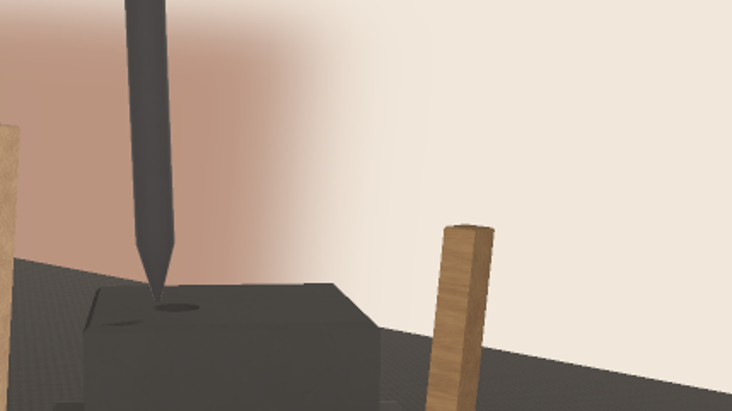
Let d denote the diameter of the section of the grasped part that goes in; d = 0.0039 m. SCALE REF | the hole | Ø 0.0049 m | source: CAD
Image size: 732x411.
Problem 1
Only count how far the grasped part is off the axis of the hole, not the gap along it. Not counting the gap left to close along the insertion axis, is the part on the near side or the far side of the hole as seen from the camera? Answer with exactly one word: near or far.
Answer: near
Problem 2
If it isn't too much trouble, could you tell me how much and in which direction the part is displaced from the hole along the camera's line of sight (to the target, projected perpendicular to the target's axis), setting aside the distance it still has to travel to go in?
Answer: 5.7 mm toward the camera
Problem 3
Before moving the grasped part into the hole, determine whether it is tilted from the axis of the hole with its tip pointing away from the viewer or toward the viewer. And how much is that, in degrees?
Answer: 2° away
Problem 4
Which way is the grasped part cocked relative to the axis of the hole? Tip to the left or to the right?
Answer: Right
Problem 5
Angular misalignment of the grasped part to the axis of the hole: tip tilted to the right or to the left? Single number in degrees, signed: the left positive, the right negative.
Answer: -2
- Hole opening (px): (176, 307)
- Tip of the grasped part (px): (157, 300)
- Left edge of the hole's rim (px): (152, 307)
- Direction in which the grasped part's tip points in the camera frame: [0.03, 0.99, 0.17]
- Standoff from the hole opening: 1.7 mm
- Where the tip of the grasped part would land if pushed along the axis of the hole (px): (157, 317)
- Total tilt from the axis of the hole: 3°
